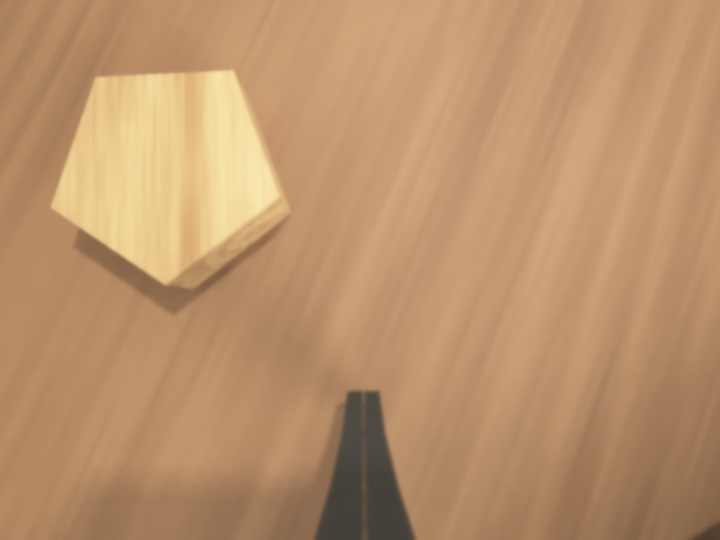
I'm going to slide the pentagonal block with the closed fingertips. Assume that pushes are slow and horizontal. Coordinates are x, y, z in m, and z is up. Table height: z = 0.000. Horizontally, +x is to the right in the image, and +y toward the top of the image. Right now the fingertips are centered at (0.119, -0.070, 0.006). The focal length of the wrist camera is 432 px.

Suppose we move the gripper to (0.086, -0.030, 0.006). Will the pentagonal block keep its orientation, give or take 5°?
Yes.
